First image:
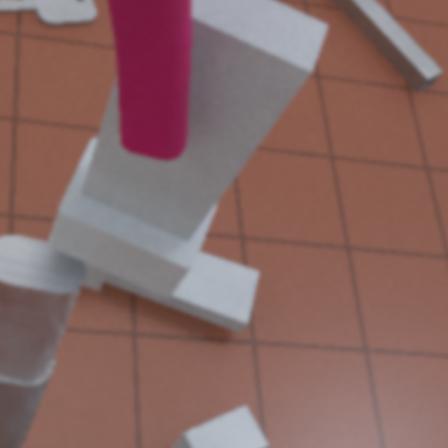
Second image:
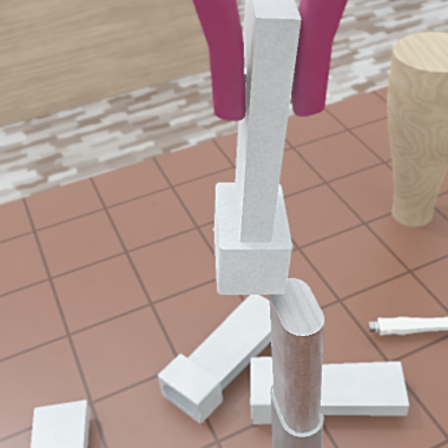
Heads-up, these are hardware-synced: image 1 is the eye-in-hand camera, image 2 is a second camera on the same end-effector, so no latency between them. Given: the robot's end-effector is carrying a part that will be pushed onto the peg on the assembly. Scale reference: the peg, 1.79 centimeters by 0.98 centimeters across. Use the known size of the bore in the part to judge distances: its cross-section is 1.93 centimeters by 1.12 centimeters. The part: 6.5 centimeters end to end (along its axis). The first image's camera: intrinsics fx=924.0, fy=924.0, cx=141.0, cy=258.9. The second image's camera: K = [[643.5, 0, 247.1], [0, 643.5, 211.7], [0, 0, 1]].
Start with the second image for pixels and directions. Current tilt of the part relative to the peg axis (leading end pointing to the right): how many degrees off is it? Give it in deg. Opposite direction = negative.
-7
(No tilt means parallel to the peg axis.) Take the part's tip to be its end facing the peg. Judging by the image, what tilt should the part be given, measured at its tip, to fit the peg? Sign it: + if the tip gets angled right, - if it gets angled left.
7°
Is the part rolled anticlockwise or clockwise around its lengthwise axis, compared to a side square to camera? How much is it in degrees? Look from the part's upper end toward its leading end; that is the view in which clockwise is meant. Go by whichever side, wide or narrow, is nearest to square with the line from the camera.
Anticlockwise, 8°
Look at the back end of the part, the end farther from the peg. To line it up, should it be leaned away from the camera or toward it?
Toward it
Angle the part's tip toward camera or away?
away
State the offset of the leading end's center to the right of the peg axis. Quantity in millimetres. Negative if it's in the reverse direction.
-11
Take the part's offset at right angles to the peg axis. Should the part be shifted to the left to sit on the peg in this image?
No
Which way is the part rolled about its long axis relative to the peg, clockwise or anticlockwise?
Clockwise
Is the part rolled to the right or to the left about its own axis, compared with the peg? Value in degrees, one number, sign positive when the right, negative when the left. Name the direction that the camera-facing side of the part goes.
-13
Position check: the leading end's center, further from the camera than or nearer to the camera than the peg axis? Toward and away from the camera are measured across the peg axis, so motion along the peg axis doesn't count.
Further
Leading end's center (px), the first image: (124, 236)
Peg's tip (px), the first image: (36, 264)
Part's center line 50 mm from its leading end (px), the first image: (201, 80)
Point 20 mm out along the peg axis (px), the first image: (54, 202)
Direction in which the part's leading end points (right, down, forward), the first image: [-0.22, 0.39, 0.90]
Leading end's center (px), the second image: (248, 259)
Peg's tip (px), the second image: (296, 305)
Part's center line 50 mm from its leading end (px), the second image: (265, 69)
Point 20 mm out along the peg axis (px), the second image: (295, 242)
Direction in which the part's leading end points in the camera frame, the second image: [-0.07, 0.78, 0.63]
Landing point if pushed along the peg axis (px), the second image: (248, 270)
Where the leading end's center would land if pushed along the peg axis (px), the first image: (119, 247)
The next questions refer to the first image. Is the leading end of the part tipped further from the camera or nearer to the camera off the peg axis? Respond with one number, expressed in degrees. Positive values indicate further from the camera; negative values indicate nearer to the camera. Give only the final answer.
7
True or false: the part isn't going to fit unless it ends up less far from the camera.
True
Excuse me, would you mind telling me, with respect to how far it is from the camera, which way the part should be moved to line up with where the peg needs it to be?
Nearer the camera
